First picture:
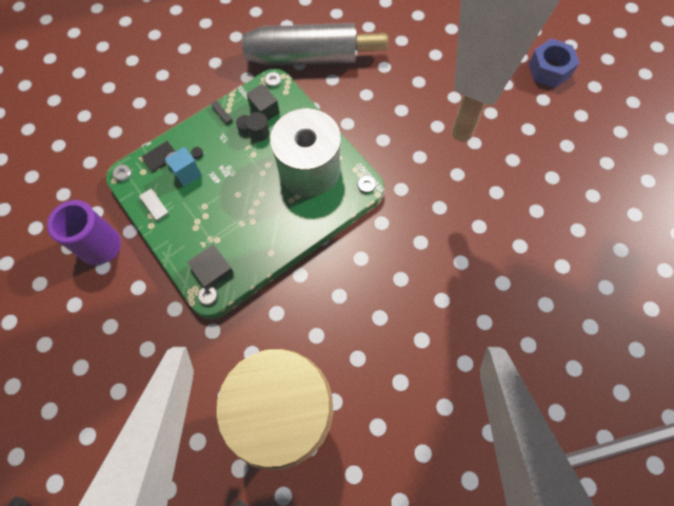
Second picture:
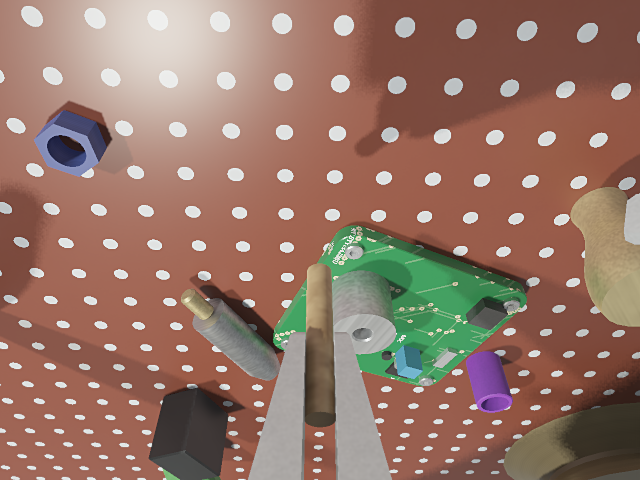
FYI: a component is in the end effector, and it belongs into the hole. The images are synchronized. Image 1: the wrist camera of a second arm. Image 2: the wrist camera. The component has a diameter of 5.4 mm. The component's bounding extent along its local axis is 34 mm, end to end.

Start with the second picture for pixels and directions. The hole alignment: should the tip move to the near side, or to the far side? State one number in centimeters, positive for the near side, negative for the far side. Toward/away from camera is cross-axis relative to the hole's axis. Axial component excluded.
-3.93
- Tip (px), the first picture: (462, 132)
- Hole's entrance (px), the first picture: (305, 137)
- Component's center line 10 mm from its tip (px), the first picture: (471, 107)
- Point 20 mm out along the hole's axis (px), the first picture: (299, 90)
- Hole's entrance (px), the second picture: (363, 335)
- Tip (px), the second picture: (319, 272)
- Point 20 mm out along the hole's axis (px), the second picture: (367, 398)
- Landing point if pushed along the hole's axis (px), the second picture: (319, 235)
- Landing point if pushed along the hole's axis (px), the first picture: (453, 157)
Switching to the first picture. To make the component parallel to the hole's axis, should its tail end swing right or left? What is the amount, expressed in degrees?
0 degrees
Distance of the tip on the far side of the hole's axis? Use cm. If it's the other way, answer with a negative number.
-0.20
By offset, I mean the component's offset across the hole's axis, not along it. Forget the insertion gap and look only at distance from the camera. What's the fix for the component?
Move it away from the camera.
